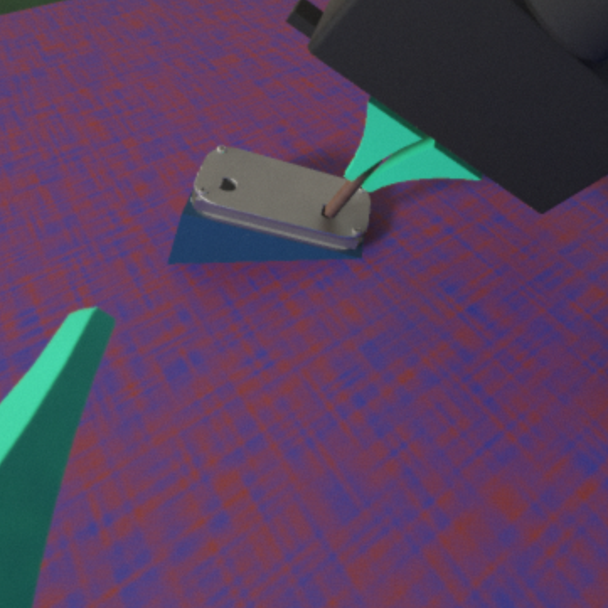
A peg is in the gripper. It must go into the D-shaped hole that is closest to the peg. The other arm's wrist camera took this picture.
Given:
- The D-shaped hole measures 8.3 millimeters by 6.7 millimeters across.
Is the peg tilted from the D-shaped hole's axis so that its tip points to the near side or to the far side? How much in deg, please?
near side, 14°
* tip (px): (328, 212)
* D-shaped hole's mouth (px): (328, 211)
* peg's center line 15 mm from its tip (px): (346, 190)
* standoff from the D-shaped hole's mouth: 1.4 mm
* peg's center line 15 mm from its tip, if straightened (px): (337, 190)
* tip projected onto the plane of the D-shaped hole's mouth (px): (327, 214)
